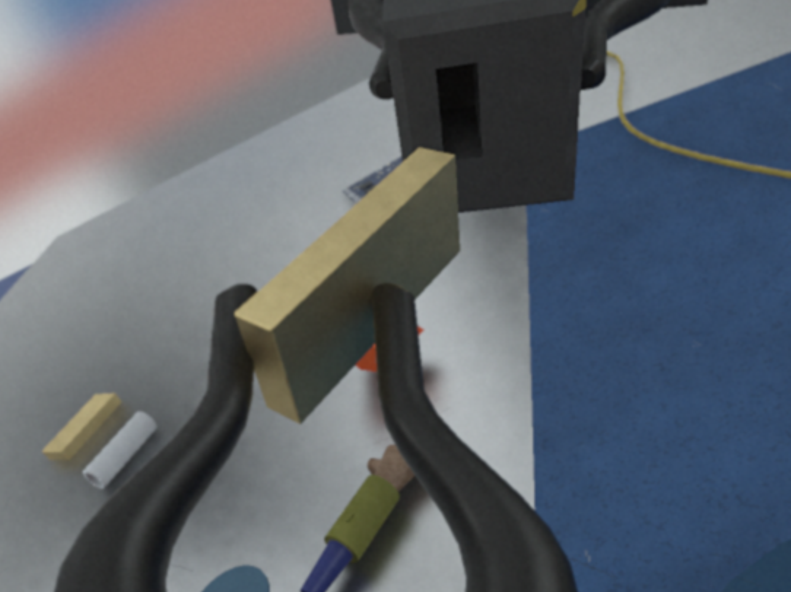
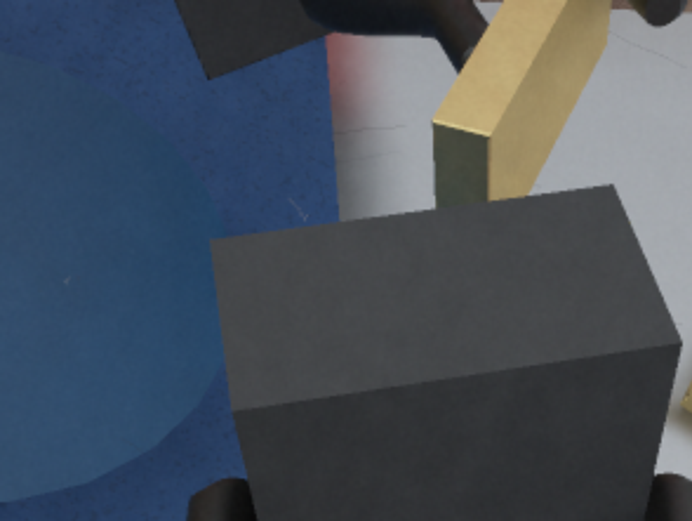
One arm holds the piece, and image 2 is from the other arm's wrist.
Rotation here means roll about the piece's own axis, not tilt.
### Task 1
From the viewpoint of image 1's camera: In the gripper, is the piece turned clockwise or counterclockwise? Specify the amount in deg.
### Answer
13 degrees counterclockwise
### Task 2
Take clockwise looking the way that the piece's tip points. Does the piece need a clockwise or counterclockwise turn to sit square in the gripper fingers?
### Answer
clockwise
